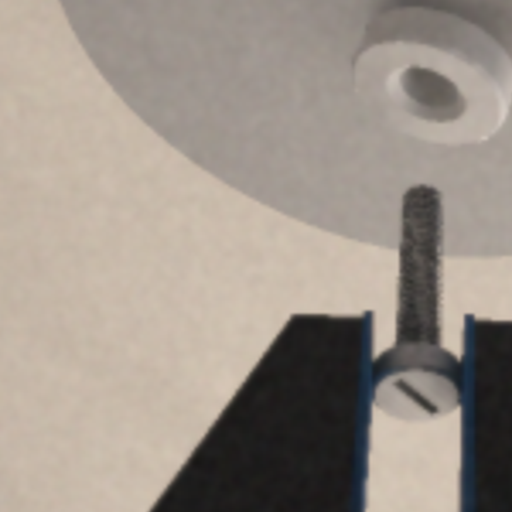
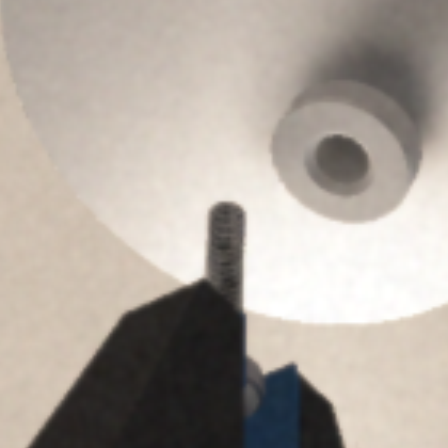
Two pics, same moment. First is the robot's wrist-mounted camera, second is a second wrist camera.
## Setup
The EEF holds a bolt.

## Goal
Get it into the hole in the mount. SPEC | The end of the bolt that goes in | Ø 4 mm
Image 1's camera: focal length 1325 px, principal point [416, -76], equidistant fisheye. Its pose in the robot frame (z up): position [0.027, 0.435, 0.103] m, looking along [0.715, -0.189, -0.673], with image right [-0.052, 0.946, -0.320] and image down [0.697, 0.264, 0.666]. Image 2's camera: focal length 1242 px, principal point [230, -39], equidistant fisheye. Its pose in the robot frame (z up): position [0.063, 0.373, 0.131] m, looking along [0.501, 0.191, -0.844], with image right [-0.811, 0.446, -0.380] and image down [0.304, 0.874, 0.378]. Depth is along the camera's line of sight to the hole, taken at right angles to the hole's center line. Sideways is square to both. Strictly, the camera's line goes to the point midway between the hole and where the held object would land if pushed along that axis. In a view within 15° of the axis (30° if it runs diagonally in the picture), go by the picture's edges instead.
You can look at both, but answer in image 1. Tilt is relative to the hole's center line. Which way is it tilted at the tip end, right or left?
left
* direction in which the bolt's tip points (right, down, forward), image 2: [0.02, -0.51, 0.86]
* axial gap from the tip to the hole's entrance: 2.2 mm
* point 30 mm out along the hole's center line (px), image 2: [218, 360]
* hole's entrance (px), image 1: [425, 95]
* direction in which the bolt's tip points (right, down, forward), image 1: [0.02, -0.51, 0.86]
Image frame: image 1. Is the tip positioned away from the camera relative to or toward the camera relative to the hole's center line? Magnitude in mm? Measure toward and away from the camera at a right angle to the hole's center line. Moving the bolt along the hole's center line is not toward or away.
away, 12.6 mm
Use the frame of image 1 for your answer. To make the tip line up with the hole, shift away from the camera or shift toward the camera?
toward
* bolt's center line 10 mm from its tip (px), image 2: [223, 285]
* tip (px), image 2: [226, 214]
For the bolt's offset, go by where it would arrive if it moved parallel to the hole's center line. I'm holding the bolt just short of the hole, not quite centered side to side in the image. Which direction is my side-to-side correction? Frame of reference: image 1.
Leftward.
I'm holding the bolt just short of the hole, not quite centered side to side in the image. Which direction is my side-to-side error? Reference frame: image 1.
Rightward.
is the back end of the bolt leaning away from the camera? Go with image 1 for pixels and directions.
no
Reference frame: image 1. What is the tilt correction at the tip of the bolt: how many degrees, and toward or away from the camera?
18° toward the camera
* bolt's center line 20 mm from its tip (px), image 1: [417, 359]
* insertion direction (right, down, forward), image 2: [0.38, -0.38, 0.84]
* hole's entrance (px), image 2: [339, 164]
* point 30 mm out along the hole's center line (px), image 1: [300, 388]
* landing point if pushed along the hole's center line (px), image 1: [430, 180]
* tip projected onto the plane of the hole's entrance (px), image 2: [235, 202]
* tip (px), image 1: [422, 198]
